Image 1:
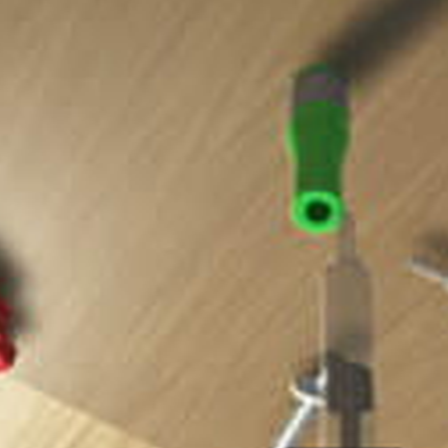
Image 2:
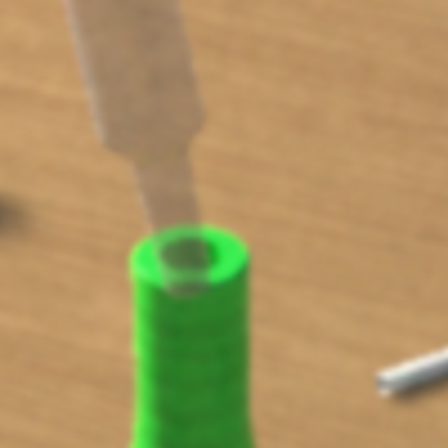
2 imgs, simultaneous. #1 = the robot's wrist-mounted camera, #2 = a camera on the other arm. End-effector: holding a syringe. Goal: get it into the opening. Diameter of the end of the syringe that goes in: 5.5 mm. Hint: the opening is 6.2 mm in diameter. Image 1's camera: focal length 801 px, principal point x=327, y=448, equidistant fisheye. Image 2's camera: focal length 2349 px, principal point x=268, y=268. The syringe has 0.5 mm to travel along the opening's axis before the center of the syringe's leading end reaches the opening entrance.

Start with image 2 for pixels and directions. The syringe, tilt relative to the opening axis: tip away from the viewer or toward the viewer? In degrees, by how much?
Away, 2°

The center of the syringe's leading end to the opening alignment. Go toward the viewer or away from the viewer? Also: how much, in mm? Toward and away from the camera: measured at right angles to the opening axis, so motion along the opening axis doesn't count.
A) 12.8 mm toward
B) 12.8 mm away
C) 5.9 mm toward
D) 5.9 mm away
D

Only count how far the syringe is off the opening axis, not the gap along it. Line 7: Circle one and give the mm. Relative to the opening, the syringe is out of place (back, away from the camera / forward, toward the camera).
Forward, toward the camera, 5.9 mm

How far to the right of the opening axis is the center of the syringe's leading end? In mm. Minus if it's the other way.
-0.3

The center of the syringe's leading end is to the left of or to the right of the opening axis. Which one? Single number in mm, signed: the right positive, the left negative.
-0.3
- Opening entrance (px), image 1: x=317, y=212
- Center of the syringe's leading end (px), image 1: x=344, y=218
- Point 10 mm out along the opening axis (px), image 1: x=317, y=237
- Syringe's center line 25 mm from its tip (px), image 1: x=347, y=305
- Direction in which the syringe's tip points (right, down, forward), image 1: [0.00, -0.86, 0.51]
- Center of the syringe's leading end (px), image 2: x=188, y=284
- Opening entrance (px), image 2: x=191, y=254
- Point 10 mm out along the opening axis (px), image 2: x=190, y=164
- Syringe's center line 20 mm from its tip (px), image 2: x=146, y=103
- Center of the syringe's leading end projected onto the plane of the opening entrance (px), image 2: x=188, y=288
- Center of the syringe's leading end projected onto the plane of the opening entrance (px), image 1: x=344, y=217

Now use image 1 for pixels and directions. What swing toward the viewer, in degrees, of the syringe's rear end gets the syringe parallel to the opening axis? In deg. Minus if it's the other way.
10

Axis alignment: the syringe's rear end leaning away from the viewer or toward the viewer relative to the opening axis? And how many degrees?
Away, 10°
